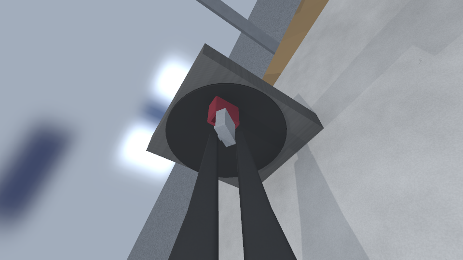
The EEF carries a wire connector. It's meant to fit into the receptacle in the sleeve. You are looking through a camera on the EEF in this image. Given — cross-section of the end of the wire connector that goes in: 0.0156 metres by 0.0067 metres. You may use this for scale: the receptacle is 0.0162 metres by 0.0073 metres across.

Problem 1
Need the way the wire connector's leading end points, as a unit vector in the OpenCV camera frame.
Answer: [-0.01, -0.64, 0.77]
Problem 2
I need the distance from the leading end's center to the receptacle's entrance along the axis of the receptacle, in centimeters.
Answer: 0.26 cm
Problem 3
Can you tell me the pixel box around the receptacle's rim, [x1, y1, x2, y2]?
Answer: [210, 114, 235, 131]
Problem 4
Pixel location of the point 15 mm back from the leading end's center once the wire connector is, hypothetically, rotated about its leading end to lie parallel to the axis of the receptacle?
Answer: [225, 131]
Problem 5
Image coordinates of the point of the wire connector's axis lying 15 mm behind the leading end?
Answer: [225, 132]
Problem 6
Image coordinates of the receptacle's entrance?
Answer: [223, 122]
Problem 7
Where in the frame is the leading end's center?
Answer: [225, 118]
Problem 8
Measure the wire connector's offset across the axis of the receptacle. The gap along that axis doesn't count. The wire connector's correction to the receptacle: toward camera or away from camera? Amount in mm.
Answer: Away from camera, 6.0 mm.
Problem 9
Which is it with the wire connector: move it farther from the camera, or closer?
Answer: Move it farther from the camera, 6.0 mm.
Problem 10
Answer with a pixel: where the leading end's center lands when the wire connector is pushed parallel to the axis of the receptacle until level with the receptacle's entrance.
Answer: [225, 115]
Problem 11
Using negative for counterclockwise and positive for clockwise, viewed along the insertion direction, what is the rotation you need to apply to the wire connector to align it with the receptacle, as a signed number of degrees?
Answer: -32.3°
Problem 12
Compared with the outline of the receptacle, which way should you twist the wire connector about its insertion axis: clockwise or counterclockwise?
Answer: Twist it counterclockwise.
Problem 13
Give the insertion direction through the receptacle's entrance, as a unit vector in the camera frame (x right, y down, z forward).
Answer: [-0.01, -0.62, 0.79]
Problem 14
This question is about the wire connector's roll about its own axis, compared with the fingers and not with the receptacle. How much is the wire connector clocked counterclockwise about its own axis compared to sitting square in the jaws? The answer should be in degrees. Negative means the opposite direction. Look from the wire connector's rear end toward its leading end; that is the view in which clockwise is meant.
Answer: +23.5
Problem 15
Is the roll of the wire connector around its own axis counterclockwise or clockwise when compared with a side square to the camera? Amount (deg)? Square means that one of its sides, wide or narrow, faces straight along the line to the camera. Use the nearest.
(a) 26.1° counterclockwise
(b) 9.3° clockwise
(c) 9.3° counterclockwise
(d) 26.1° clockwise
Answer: a
